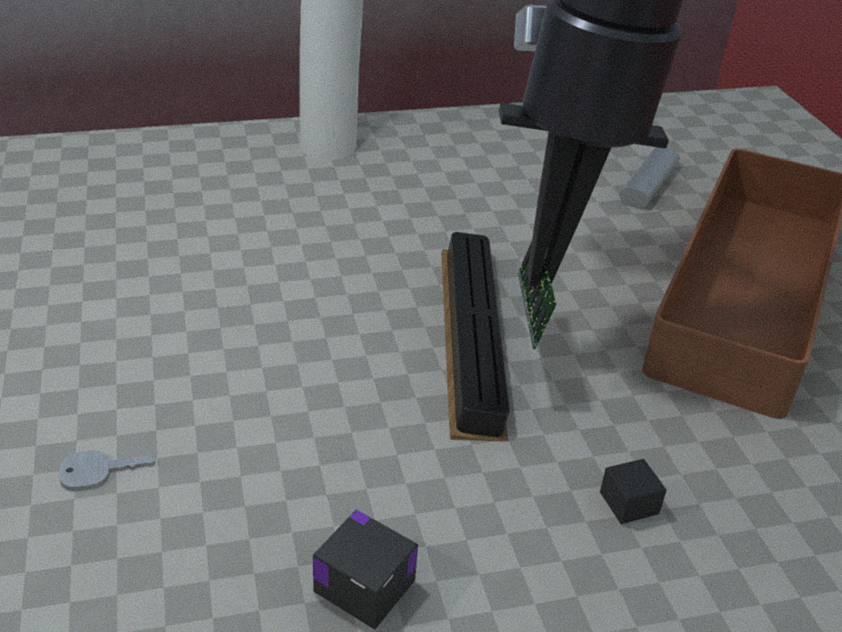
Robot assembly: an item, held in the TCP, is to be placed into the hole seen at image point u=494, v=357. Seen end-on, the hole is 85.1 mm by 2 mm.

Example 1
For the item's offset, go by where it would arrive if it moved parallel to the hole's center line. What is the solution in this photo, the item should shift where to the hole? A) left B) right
A
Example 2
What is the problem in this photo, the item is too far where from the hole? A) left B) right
B
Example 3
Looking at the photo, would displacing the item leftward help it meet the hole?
Yes
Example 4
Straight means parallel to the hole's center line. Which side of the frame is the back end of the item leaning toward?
Right
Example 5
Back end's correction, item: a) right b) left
b
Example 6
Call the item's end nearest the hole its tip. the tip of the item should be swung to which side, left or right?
right
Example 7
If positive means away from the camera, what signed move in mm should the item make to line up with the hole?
-23 mm
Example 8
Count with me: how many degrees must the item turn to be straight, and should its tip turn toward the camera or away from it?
5 degrees, away from the camera.
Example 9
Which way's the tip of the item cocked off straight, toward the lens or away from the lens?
Toward
